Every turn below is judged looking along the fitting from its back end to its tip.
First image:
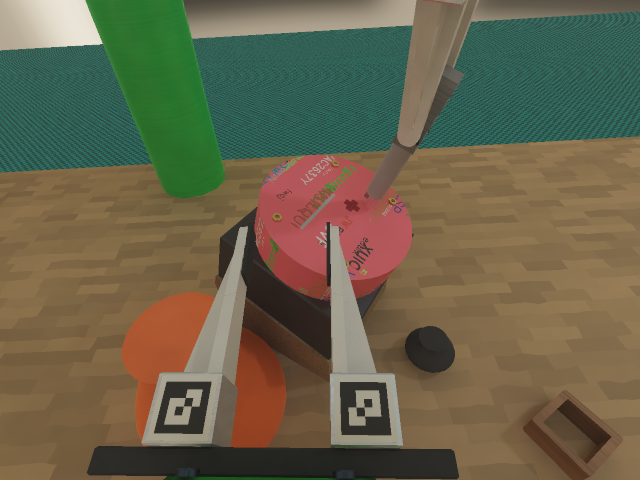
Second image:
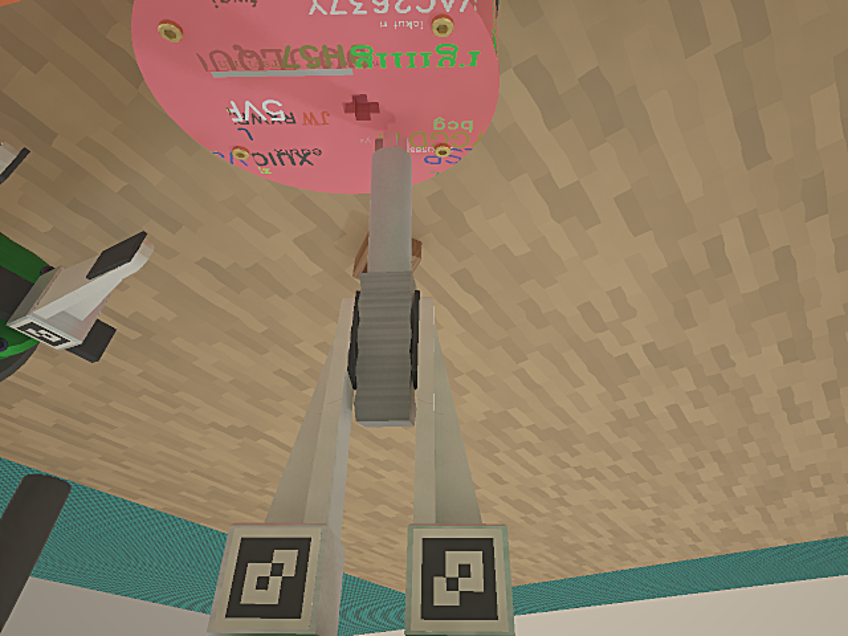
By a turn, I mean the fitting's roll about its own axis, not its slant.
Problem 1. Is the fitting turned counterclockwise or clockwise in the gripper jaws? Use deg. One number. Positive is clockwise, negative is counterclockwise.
-3.3
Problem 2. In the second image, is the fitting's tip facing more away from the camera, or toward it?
away
